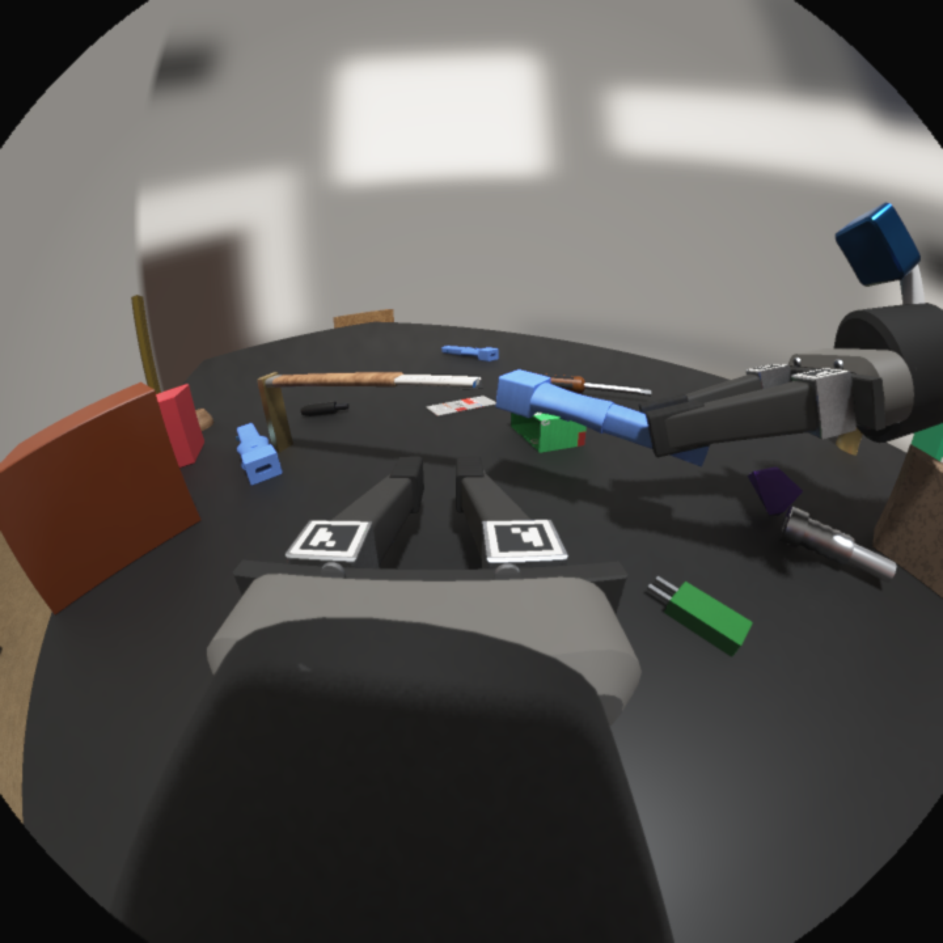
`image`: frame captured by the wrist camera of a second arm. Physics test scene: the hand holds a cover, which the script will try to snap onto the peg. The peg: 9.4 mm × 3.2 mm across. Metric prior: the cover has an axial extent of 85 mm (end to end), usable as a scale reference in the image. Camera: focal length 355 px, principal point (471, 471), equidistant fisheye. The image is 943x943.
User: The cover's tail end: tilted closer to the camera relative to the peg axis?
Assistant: yes

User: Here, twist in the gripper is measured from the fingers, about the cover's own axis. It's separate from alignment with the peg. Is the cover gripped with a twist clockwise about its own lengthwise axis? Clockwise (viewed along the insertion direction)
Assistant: no

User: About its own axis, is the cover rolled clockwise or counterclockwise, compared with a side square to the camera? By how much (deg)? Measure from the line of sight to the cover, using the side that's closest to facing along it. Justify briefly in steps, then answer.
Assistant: Across its leading end, its midline runs from (505, 402) to (509, 372)
Square to the camera, that would run from (503, 403) to (511, 372)
So it's rolled about 18° counterclockwise
Answer: counterclockwise, 18 degrees

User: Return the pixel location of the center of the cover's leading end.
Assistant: (507, 387)

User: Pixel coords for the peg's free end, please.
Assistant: (476, 382)

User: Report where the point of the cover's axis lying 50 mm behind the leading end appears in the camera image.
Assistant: (620, 421)

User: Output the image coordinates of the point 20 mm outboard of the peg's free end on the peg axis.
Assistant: (520, 385)

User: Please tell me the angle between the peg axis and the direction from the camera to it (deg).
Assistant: 73 degrees

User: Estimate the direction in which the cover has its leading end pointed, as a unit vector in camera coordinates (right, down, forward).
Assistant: [-0.85, -0.33, 0.41]

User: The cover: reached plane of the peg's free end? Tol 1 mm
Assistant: no

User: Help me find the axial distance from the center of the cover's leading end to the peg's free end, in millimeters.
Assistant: 14.2 mm

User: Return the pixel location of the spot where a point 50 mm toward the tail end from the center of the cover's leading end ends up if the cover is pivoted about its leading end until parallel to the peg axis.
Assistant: (624, 399)

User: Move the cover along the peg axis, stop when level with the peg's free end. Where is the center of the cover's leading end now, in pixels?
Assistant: (475, 385)
